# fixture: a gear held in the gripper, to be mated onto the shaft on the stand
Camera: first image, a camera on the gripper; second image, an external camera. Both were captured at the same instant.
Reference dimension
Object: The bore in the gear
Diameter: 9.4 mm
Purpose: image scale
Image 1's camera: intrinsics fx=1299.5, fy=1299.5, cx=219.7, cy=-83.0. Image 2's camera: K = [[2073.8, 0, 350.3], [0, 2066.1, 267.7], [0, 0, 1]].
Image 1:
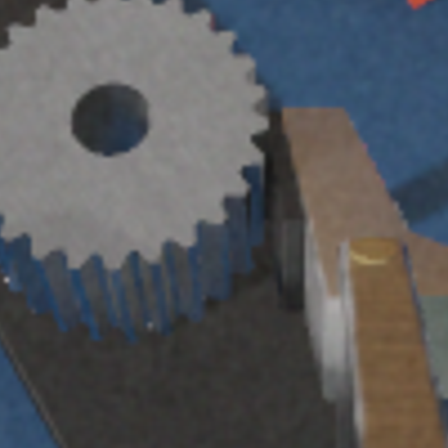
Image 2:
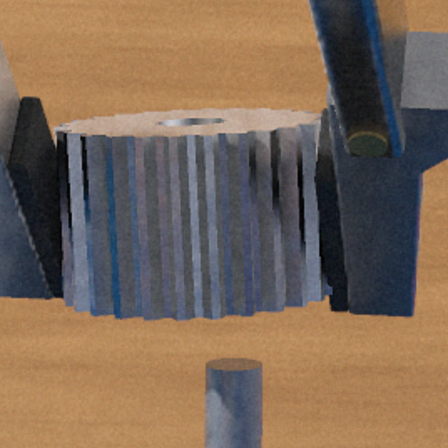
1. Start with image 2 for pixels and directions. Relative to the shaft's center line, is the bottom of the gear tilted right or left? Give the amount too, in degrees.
Right, 3°

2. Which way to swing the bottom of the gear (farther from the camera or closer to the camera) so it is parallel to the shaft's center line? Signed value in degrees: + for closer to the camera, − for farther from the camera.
-1

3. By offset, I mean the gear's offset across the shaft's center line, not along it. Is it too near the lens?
Yes

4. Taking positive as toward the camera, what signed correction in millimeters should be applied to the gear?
-7.2 mm

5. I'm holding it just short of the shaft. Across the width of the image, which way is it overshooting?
To the left.

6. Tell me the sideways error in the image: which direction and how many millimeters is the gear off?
Left, 4.7 mm

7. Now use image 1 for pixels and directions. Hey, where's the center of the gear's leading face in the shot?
[128, 203]

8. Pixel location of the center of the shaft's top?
[157, 184]

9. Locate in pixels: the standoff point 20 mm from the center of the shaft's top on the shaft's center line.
[154, 117]

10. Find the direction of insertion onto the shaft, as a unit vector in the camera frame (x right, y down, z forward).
[-0.02, 0.59, 0.80]

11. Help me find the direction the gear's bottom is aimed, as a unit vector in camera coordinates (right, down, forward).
[0.03, 0.60, 0.80]

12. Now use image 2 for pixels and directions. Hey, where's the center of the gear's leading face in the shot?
[200, 294]

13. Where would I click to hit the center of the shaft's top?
[234, 364]

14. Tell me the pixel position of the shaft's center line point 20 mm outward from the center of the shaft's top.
[235, 222]

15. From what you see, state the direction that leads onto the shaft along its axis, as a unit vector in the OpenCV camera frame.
[-0.02, 0.98, 0.18]

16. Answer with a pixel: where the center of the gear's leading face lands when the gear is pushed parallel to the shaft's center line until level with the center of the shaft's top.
[199, 376]

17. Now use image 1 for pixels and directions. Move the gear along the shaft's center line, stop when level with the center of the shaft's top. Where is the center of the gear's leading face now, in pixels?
[131, 237]
